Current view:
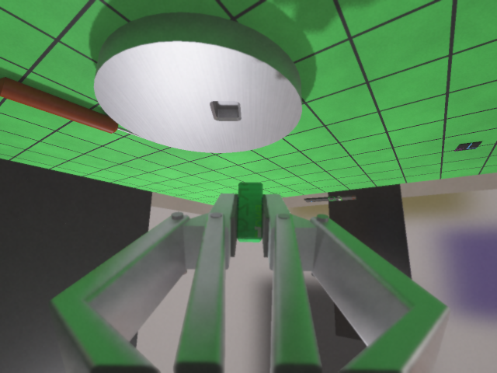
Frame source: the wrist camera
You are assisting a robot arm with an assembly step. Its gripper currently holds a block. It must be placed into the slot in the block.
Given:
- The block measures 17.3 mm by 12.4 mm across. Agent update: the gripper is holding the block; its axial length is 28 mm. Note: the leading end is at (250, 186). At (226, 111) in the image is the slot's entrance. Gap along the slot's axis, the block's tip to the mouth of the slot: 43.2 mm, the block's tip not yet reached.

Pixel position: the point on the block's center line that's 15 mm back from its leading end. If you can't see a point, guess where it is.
(249, 214)
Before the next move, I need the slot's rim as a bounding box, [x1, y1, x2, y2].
[211, 102, 239, 120]
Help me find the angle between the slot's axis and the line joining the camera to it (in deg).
60 degrees
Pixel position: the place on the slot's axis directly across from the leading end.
(223, 185)
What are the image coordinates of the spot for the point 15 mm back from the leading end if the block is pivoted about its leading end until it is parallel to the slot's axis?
(250, 214)
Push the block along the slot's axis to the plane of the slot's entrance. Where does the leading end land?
(251, 113)
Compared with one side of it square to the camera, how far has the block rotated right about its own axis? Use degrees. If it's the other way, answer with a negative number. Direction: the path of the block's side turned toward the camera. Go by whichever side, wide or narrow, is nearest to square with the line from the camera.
0
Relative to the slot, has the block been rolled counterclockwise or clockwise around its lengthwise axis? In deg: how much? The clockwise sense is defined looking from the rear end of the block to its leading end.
0 degrees
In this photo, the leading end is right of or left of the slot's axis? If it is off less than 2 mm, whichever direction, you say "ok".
right
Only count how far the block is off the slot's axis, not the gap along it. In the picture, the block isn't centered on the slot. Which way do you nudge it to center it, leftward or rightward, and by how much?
Leftward, 14.5 mm
